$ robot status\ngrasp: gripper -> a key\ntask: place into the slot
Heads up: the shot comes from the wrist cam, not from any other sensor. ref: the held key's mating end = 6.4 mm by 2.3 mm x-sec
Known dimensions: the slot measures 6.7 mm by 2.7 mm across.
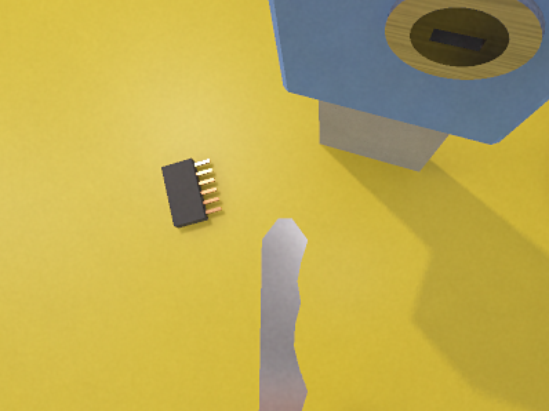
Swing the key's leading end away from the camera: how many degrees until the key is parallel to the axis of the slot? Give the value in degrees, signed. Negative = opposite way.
0
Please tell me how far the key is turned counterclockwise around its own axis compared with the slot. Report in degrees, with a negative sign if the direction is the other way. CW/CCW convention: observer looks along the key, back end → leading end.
-5
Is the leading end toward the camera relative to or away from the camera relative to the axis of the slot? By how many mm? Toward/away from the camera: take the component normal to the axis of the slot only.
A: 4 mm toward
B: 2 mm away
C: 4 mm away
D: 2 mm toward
C
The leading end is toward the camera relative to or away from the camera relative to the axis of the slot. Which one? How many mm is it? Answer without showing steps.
4 mm away
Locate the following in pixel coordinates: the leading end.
(285, 220)
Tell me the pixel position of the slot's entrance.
(457, 39)
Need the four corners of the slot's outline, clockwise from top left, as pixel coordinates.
(434, 28), (486, 39), (479, 51), (429, 40)
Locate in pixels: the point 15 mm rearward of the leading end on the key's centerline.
(284, 328)
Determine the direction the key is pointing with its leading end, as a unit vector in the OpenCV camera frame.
[0.02, -0.99, 0.16]
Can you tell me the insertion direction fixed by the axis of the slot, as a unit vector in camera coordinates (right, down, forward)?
[0.33, -0.94, 0.11]
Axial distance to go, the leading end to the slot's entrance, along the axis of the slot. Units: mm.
30 mm
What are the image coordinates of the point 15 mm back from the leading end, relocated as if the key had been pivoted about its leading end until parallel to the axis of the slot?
(249, 321)
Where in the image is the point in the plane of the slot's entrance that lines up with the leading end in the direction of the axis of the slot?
(349, 33)
